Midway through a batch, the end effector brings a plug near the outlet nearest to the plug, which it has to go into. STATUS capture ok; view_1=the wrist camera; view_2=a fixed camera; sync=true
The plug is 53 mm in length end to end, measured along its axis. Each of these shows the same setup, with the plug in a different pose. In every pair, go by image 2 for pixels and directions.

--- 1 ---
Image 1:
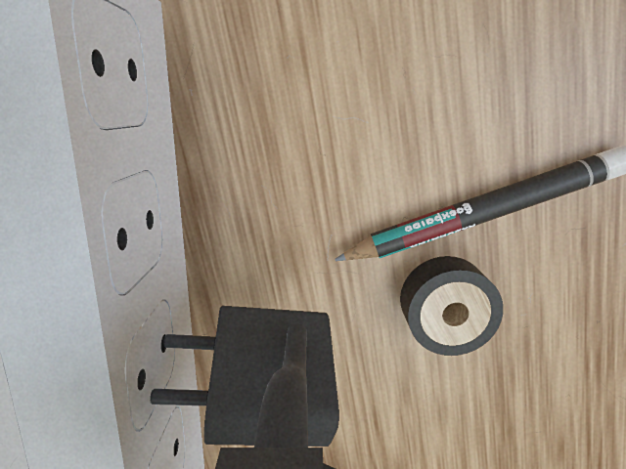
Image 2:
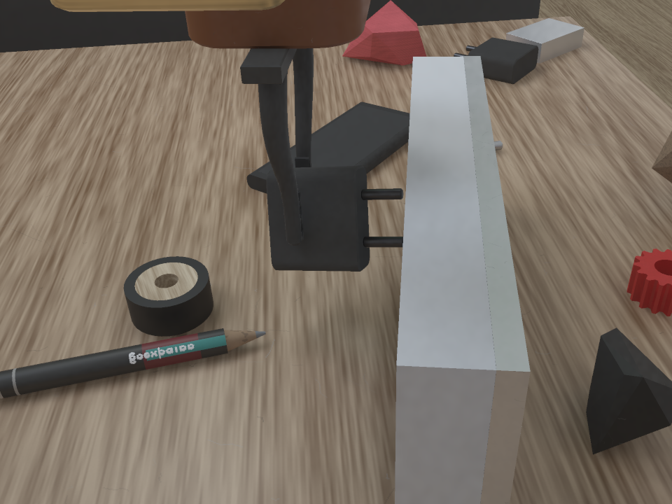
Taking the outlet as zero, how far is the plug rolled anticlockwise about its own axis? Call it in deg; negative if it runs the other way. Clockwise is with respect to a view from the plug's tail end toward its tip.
+24

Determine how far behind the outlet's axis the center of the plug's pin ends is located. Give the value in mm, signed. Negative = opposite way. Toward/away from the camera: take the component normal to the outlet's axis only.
+2

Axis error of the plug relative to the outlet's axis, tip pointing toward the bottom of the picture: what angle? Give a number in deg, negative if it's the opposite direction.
-2
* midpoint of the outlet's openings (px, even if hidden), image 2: [406, 221]
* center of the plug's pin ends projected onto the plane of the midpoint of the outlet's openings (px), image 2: [406, 218]
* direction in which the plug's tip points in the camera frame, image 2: [0.95, 0.00, -0.30]

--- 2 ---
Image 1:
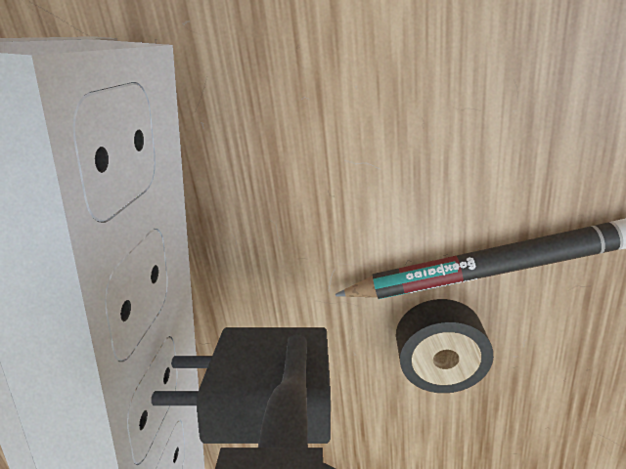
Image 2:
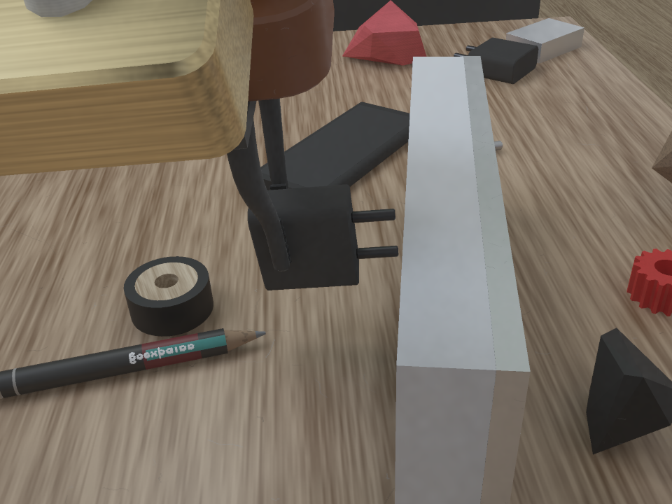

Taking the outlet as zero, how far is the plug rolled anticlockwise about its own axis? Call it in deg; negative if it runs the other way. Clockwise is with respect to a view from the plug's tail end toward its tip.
-9

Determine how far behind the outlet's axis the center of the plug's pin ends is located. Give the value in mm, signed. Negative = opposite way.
-7

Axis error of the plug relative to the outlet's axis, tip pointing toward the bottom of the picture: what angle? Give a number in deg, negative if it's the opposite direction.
-5
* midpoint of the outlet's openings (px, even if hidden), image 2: [406, 221]
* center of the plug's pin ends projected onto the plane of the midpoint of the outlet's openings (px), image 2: [405, 233]
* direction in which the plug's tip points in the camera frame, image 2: [0.99, -0.07, -0.11]

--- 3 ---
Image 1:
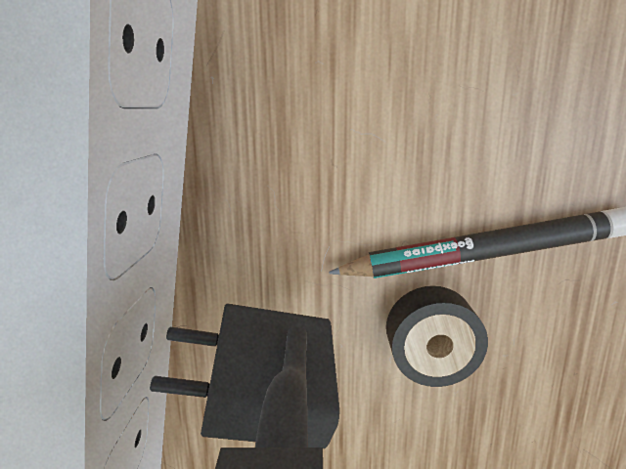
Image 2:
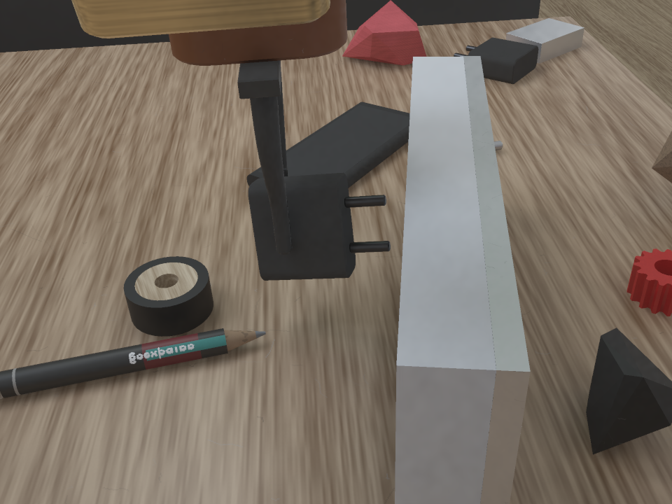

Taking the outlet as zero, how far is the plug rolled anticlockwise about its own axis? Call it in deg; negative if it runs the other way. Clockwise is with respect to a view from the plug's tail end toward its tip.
+17

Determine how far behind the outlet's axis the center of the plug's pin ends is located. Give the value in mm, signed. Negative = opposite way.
+5

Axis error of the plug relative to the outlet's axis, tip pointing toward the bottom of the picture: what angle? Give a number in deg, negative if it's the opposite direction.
-4
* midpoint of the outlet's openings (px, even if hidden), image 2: [406, 221]
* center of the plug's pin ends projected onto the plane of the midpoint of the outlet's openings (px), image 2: [406, 223]
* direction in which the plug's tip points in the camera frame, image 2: [0.97, -0.04, -0.24]

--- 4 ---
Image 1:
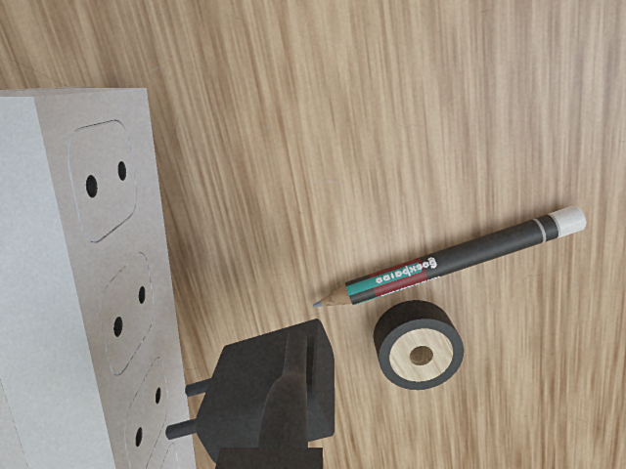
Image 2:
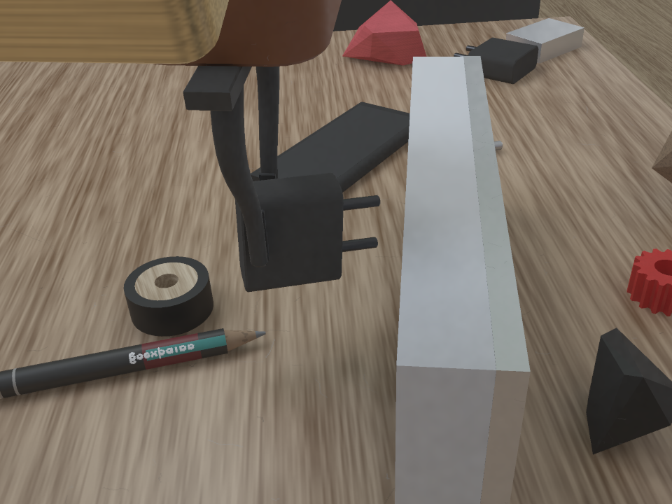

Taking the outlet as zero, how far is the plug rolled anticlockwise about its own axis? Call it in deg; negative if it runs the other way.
0

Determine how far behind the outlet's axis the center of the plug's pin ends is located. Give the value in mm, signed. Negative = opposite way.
-3

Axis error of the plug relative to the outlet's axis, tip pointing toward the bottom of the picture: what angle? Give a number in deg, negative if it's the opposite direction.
-8
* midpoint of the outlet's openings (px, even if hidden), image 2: [406, 221]
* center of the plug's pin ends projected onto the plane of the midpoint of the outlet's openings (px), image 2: [406, 222]
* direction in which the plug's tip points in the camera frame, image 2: [0.97, -0.13, 0.20]

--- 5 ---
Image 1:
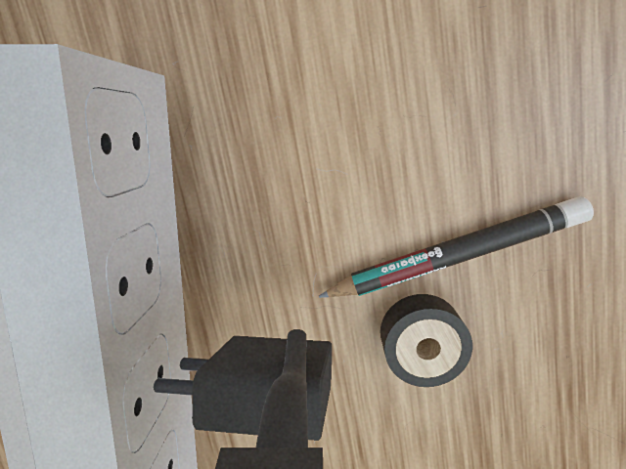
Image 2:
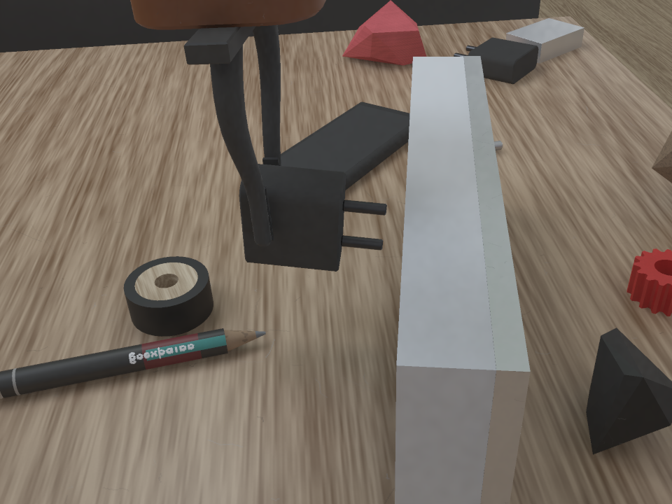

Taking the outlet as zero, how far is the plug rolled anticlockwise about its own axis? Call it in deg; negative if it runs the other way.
-11

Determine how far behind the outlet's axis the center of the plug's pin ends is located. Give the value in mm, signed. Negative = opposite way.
-7

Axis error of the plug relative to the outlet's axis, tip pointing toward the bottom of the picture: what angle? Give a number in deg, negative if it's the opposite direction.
+4
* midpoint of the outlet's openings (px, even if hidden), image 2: [406, 221]
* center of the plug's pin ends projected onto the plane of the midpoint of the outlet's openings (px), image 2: [405, 228]
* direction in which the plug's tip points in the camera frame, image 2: [0.99, 0.10, -0.06]
